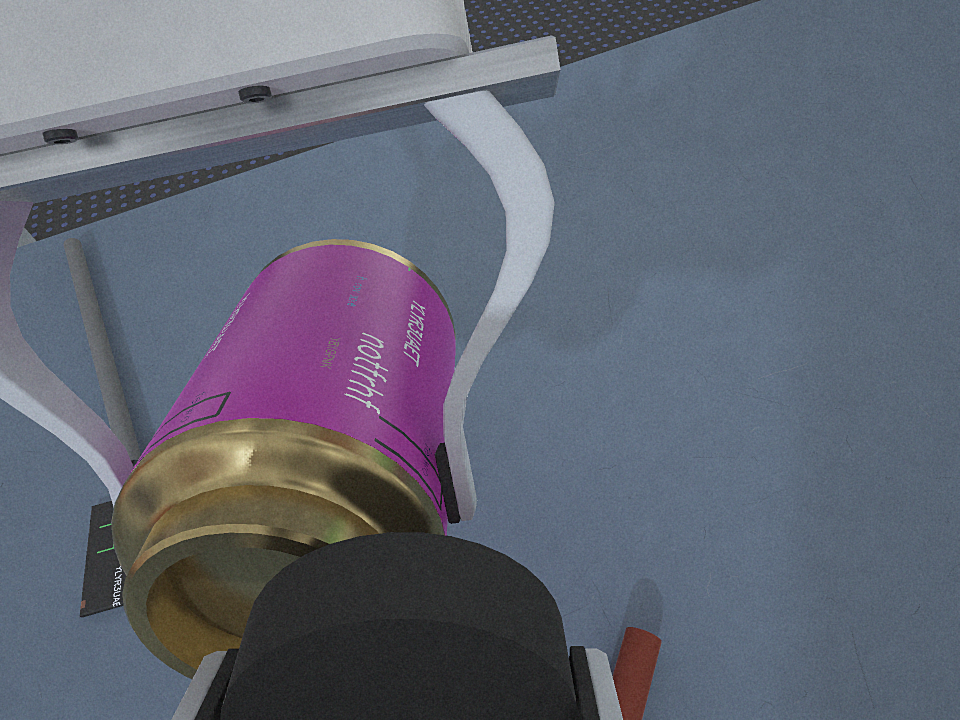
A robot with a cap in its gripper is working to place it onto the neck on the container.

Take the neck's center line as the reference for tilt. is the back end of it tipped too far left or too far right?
right
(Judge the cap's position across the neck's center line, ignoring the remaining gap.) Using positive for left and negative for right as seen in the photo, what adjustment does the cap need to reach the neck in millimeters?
+25 mm
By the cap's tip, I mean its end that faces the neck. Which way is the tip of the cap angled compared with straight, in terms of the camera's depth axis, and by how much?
Away from the camera, 2°
